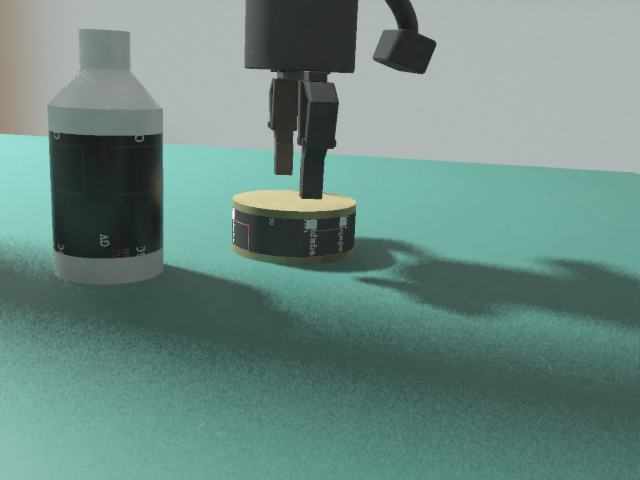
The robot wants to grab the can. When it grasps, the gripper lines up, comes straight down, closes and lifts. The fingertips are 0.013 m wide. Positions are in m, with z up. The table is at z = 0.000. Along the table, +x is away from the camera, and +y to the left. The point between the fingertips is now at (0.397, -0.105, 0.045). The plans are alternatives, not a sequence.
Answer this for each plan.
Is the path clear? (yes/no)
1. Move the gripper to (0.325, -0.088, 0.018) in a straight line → no
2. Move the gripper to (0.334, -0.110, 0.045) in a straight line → yes
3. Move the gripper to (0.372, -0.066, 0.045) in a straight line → yes
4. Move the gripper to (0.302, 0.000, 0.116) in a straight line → yes
